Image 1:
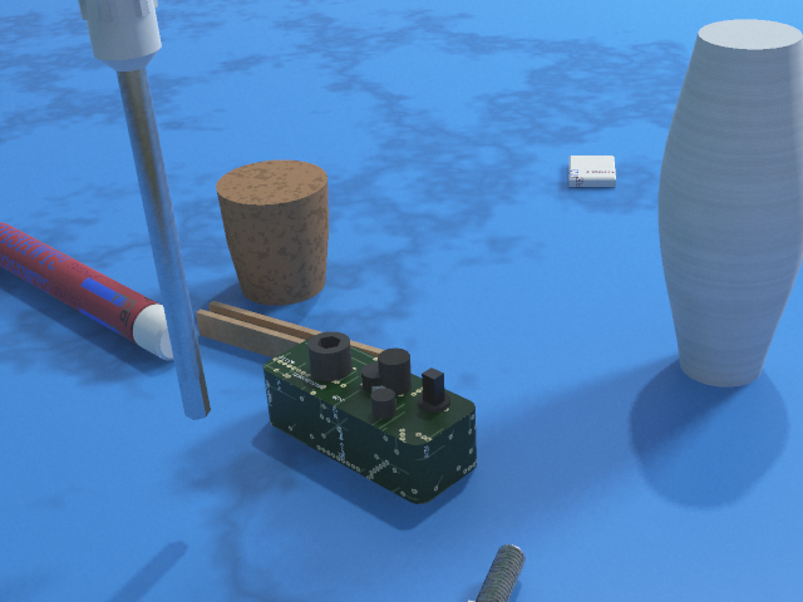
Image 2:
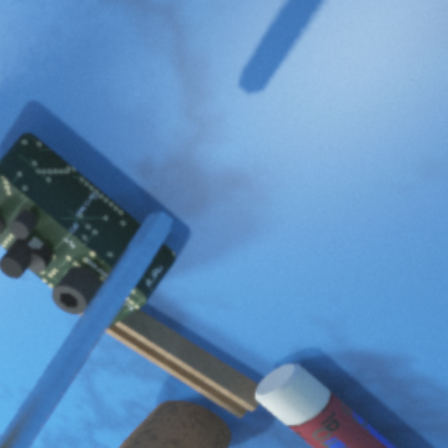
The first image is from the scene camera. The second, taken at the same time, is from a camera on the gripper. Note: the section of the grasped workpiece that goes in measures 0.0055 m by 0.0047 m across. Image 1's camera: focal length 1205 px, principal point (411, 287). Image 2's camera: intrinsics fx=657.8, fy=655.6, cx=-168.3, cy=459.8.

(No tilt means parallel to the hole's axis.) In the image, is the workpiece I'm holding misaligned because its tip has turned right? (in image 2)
No
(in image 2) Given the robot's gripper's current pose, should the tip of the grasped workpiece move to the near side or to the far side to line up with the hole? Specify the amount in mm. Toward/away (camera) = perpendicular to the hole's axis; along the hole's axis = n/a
far side, 38.7 mm
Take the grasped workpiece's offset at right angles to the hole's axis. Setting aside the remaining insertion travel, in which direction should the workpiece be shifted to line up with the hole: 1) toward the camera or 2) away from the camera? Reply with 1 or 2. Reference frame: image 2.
2
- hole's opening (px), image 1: (328, 342)
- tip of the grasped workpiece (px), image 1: (198, 414)
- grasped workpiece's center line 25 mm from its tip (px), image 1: (178, 310)
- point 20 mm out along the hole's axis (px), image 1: (321, 266)
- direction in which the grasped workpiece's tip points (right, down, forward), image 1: [0.08, 0.89, 0.45]
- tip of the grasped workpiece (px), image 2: (160, 220)
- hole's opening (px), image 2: (68, 300)
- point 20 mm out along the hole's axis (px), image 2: (27, 354)
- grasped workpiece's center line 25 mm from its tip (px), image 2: (102, 309)
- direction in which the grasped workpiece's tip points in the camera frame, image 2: [0.58, -0.78, 0.25]
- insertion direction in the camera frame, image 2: [0.61, -0.75, 0.25]
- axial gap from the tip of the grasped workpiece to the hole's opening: 1.4 mm
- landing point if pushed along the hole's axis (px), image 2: (164, 216)
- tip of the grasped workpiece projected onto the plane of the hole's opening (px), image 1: (199, 419)
